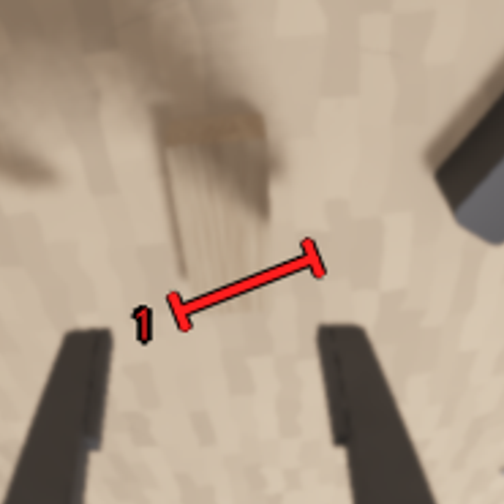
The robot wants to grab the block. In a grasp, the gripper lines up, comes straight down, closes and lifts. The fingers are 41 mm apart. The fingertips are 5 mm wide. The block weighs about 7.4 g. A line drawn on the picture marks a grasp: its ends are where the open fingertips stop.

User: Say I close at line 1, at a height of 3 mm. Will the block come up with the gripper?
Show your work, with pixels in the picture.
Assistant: Open fingertips: [179, 311] and [313, 258]
Way in: clear.
The fingers overlap it by 8 mm from their tips.
They meet a corner or a slope.
That's too steep for friction to hold.
Answer: No.
